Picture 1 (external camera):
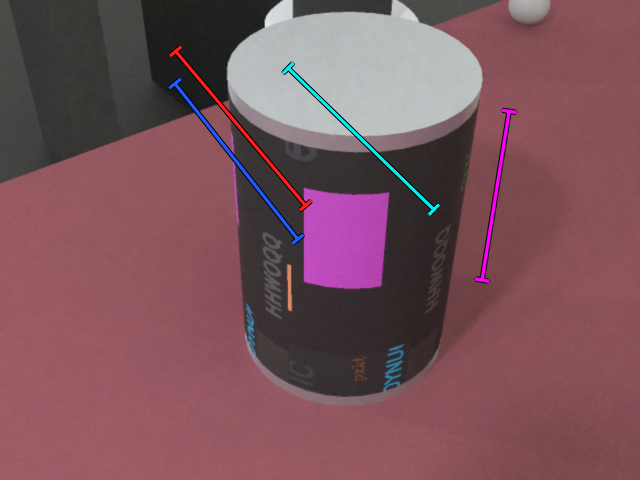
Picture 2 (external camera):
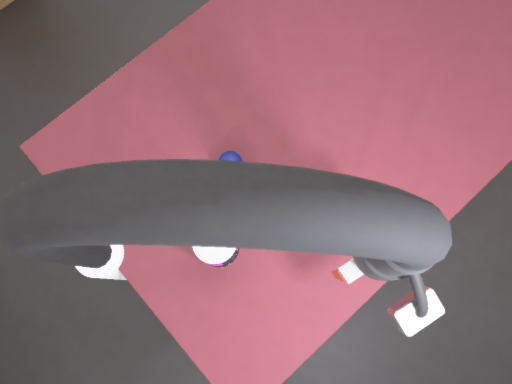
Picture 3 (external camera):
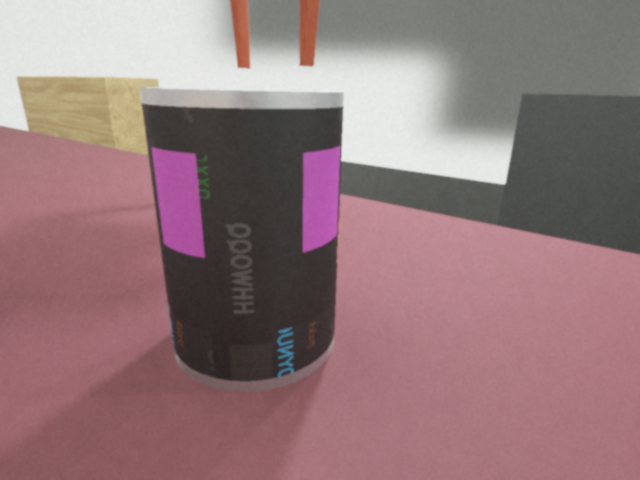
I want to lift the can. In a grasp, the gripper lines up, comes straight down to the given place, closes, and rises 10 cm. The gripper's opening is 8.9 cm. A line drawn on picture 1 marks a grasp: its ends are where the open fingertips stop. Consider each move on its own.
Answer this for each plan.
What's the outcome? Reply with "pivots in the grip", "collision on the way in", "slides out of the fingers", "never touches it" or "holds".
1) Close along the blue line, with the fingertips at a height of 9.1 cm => slides out of the fingers
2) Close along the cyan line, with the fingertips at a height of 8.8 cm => holds
